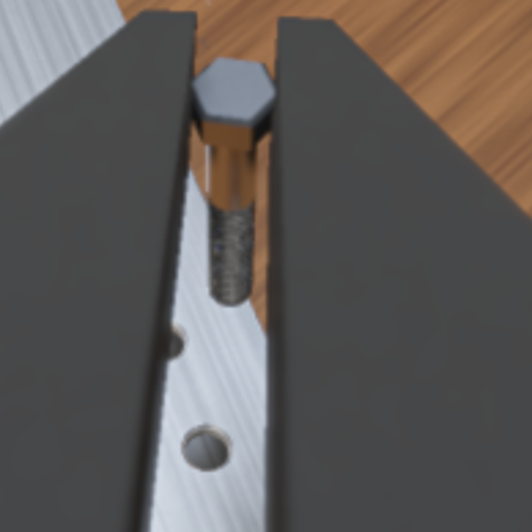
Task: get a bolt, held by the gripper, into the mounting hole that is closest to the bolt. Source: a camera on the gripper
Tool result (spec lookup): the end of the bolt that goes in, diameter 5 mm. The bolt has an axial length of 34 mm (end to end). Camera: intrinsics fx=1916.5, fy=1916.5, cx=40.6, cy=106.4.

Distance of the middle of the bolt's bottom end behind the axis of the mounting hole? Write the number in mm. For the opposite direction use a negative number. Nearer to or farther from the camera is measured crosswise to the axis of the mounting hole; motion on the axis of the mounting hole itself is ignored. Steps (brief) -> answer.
Leading end at [230, 288], mounting hole at [207, 447]
Gap along the axis ≈ 38.3 mm
Pushed straight in, it lands at [219, 451]
Its miss has a component of 2.7 px toward the viewer
Scale that way ≈ 7.38 px/mm
Offset = 2.7 / 7.38 = 0.4 mm
=> -0.4
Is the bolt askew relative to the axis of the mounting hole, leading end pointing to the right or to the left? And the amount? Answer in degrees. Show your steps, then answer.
Leading end at [230, 288]
30 mm back along its center line: [233, 116]
If it were straight, that would be at [241, 122]
The difference has a component of 8.1 px to the left
At about 10.65 px/mm, that's 8.1 / 10.65 = 0.8 mm
Its back end leans asin(0.8 / 30) = 2° that way, so its leading end points to the right
=> right, 2 deg
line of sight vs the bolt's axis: 33 deg
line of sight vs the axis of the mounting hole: 27 deg
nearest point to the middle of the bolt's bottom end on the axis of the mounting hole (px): [216, 285]
